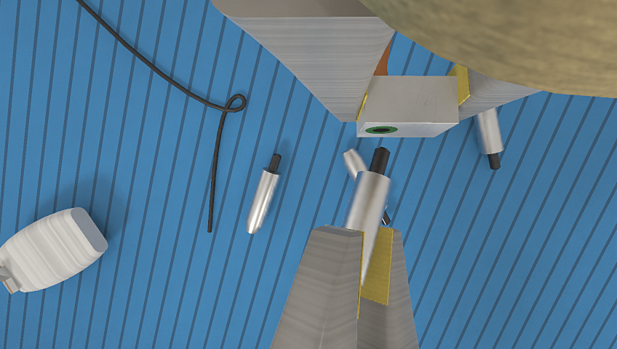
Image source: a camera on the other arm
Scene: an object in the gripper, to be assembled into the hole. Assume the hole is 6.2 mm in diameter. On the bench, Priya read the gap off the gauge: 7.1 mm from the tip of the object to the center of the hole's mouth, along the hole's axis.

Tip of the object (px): [383, 149]
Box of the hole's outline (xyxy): [372, 128, 390, 132]
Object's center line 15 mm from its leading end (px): [371, 188]
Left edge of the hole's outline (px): [372, 130]
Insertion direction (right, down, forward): [0.01, -0.99, 0.10]
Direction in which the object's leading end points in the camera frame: [0.32, -0.92, 0.24]
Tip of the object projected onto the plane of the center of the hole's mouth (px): [382, 129]
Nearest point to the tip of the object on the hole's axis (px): [381, 149]
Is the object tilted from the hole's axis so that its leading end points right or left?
Right
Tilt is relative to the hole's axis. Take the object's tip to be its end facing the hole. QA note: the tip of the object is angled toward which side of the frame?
Right
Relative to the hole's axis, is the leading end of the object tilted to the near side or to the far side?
Far side
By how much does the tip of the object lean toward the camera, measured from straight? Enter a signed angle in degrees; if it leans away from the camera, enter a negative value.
-13°
